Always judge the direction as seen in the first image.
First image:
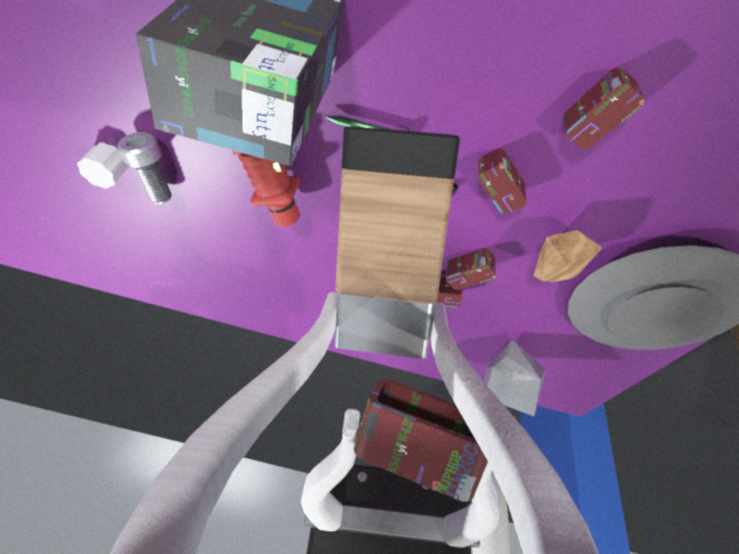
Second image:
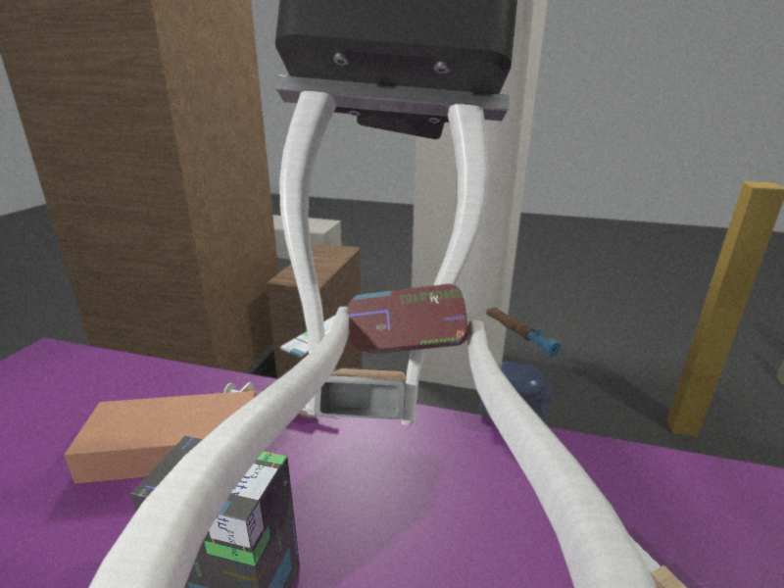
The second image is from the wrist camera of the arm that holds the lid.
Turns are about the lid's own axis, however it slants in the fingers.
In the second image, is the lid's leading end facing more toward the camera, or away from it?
away

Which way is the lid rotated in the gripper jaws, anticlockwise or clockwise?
clockwise

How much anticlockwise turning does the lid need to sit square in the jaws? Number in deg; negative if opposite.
+11
